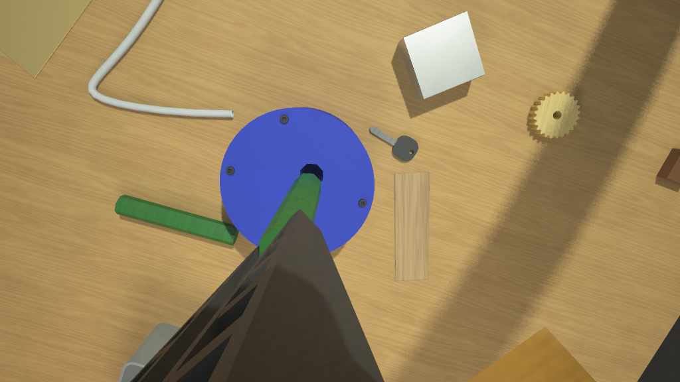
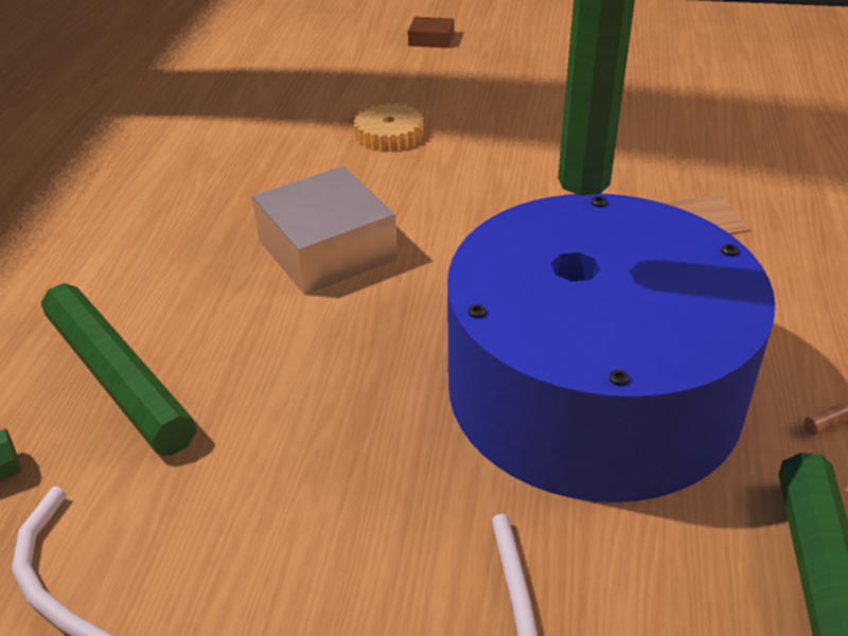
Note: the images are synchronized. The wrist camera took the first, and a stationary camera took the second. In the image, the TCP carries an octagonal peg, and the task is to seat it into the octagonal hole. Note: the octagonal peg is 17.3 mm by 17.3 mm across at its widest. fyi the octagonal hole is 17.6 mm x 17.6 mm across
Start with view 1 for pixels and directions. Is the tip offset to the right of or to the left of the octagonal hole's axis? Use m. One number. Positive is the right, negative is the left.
+0.0001
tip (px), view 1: [307, 186]
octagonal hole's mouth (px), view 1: [311, 175]
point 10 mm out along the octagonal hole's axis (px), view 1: [310, 177]
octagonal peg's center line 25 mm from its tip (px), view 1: [304, 195]
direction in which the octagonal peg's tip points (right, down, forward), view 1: [0.00, -0.24, 0.97]
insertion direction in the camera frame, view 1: [-0.01, -0.24, 0.97]
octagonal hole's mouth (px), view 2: [575, 266]
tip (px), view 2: [583, 181]
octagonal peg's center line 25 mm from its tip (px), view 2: [590, 118]
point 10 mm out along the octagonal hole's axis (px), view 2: [577, 245]
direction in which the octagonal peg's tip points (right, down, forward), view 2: [0.02, 0.76, 0.65]
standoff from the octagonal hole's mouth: 0.0379 m
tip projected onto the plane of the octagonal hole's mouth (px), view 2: [575, 266]
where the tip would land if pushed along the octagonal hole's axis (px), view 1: [311, 175]
